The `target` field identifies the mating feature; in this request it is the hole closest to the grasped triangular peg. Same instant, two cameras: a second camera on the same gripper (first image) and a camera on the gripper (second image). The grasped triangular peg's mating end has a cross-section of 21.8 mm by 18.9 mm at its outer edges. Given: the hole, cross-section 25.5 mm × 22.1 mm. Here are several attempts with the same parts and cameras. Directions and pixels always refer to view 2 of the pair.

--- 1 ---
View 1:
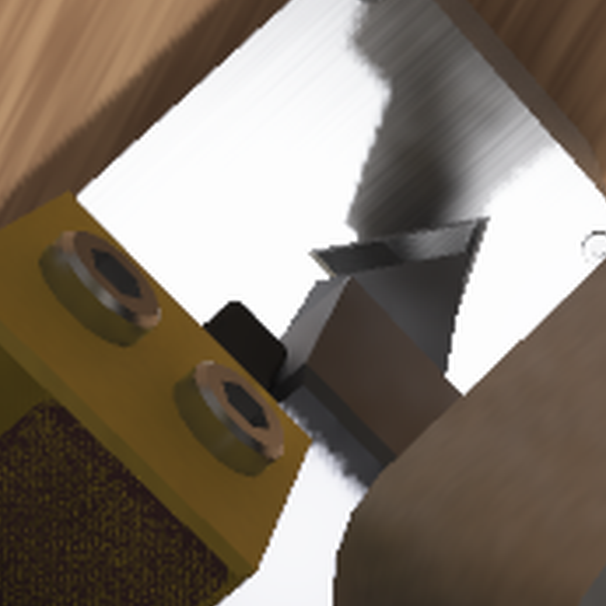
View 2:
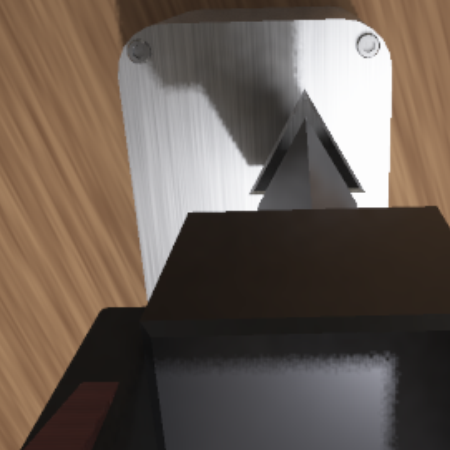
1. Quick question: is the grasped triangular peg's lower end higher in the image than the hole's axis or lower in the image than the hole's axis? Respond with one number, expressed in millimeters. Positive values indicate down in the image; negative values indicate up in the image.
0.0

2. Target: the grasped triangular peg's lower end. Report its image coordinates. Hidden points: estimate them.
[306, 175]

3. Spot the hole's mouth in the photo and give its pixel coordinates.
[306, 160]

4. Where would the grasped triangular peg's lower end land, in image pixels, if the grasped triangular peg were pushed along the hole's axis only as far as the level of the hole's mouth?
[306, 160]

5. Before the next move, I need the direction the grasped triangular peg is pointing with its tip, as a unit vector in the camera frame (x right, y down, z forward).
[-0.01, -0.43, 0.90]

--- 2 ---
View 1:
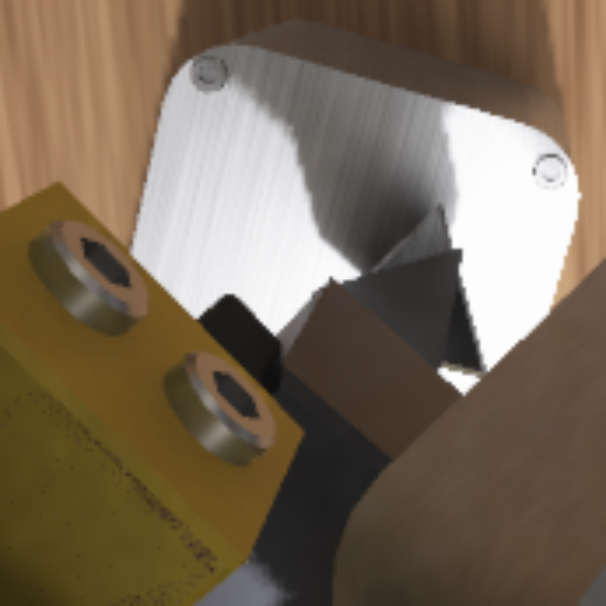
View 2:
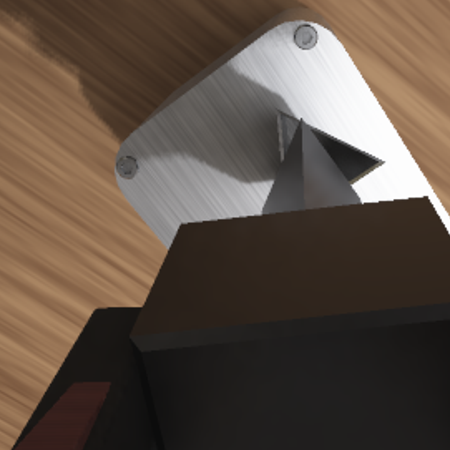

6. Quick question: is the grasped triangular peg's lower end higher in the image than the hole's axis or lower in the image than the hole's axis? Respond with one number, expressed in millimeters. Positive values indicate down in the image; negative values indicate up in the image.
-1.3

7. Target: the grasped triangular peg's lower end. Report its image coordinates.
[308, 175]

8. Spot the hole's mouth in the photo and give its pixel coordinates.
[316, 167]

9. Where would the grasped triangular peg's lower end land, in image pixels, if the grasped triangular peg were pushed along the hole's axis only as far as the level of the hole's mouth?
[307, 162]

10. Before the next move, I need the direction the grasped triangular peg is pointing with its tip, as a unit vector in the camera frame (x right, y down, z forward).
[-0.01, -0.43, 0.90]
